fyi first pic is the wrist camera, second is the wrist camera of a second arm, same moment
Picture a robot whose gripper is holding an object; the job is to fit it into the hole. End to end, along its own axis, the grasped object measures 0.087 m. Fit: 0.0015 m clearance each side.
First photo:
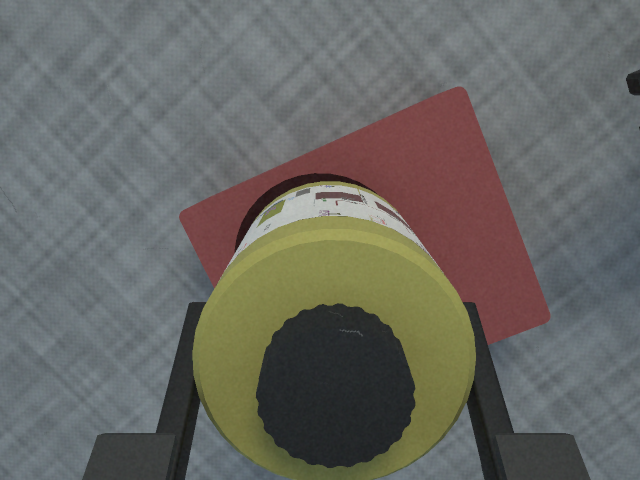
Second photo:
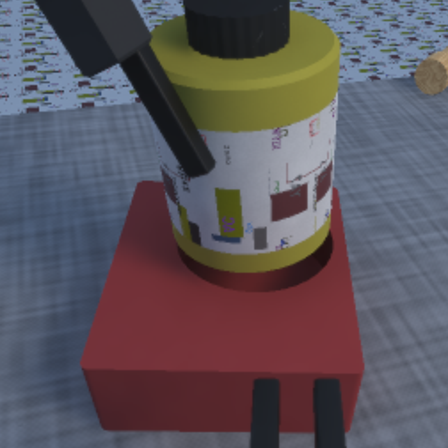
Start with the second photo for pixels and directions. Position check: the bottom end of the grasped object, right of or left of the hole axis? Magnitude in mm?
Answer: Left, 2 mm
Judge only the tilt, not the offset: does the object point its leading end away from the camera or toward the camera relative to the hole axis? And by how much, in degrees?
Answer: Away, 1.5°
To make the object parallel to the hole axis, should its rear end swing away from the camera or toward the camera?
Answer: Away
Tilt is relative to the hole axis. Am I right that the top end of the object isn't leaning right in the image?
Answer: Yes
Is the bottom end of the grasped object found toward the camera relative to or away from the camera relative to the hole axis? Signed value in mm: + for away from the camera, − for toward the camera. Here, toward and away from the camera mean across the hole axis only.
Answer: -3
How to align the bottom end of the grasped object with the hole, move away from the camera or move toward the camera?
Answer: Away
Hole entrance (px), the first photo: (320, 260)
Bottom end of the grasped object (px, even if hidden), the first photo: (329, 268)
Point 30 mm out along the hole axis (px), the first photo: (316, 283)
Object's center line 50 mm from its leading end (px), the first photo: (332, 324)
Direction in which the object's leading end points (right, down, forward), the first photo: [0.00, -0.25, 0.97]
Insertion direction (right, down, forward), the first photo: [0.05, -0.21, 0.98]
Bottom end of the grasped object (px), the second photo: (252, 223)
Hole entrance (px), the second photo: (255, 239)
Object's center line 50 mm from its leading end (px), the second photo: (244, 112)
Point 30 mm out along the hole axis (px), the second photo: (256, 180)
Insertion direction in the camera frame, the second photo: [-0.05, 0.71, 0.70]
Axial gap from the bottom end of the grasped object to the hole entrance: 11 mm
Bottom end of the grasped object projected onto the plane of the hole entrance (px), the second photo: (251, 243)
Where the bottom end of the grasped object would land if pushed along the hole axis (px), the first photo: (330, 260)
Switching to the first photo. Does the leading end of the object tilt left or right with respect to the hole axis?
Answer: Left
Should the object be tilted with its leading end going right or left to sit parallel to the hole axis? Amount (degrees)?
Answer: Right, 2.8°
